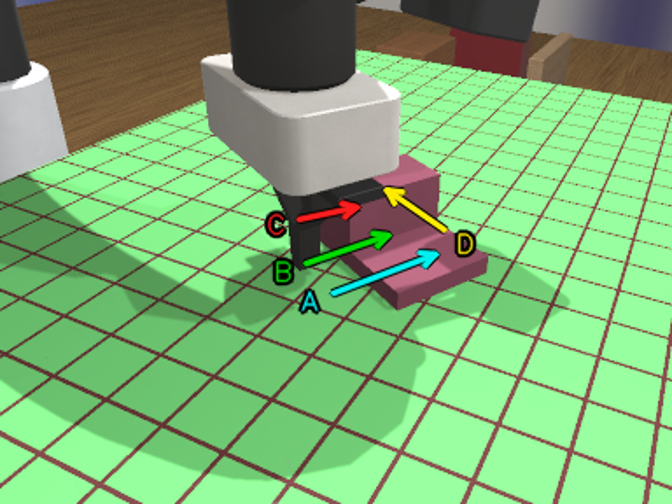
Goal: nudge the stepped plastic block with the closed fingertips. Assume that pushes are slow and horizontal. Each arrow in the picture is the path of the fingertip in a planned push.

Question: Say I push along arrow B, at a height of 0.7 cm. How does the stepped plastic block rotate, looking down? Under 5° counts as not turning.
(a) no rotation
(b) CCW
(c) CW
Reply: a
